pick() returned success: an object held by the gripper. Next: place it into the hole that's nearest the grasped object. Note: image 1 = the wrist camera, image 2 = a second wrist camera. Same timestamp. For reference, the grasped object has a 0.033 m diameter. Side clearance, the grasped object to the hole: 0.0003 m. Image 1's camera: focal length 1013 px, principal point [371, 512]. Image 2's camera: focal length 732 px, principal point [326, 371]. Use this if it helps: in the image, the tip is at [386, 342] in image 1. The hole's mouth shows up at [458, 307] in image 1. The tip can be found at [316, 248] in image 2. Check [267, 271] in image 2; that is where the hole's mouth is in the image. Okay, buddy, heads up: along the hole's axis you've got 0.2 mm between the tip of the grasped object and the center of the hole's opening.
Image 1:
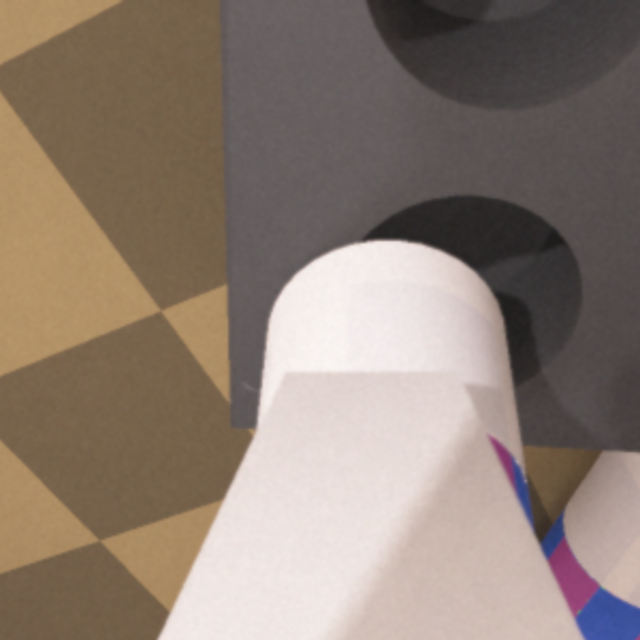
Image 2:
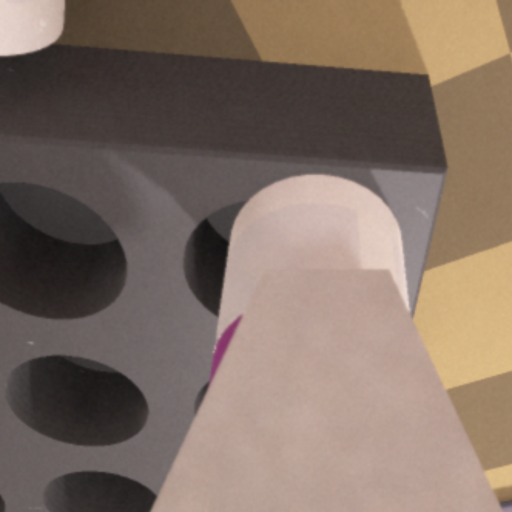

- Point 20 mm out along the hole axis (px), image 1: [467, 404]
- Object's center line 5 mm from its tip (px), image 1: [386, 365]
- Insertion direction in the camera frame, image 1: [0.00, -0.73, 0.68]
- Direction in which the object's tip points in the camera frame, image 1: [0.00, -0.73, 0.68]
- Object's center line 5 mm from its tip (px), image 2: [315, 264]
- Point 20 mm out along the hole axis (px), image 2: [261, 342]
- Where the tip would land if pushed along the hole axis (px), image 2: [316, 248]
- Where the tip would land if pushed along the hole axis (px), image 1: [386, 342]
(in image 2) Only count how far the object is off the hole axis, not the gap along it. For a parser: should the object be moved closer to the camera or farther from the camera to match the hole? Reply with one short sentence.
It should be moved farther from the camera.
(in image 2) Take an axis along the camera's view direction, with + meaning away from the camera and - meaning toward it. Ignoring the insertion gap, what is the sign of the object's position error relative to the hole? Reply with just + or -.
-
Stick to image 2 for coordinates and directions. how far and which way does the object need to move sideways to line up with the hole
9.3 mm left
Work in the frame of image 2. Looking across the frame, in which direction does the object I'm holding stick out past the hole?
To the right.
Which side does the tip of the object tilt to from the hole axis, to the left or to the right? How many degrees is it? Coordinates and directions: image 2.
0°
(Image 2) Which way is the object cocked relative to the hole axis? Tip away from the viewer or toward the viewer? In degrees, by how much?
0°
